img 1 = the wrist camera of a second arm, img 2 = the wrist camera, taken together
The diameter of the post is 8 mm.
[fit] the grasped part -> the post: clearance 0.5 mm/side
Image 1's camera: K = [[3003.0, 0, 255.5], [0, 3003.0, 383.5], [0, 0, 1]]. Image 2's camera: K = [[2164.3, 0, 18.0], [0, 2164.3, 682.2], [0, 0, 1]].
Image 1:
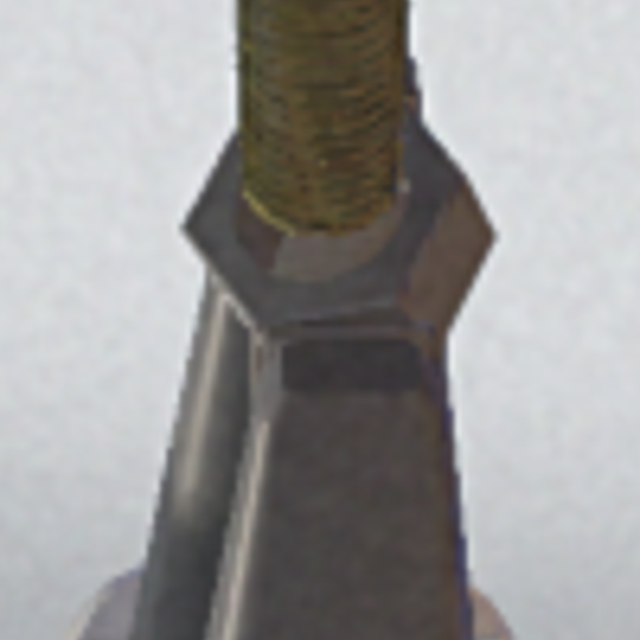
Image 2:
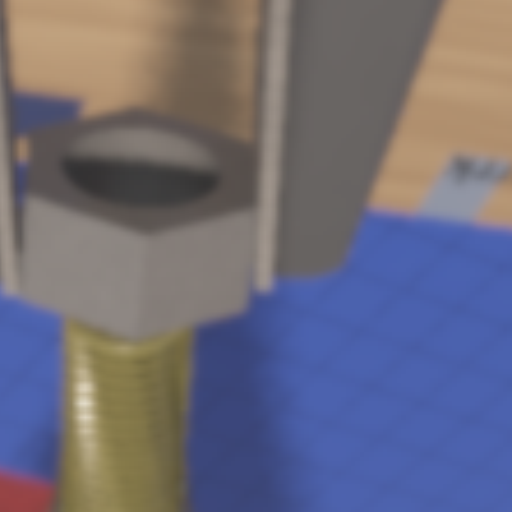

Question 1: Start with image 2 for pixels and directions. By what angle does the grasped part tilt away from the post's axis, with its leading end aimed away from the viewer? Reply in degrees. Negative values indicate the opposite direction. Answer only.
-17
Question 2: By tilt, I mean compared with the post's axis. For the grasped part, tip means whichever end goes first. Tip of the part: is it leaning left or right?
Left.
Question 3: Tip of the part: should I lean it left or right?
Right.
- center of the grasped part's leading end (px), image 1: x=319, y=199
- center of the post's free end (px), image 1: x=321, y=174
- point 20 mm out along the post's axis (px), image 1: x=320, y=389
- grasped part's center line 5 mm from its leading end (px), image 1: x=347, y=246
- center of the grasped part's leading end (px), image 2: x=130, y=274
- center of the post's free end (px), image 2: x=128, y=298
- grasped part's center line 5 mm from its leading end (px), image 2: x=138, y=196
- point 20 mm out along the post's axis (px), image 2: x=136, y=32
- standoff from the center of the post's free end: 2.2 mm
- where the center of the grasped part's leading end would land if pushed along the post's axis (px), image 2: x=129, y=299
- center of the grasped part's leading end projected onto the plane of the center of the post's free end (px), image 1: x=319, y=173
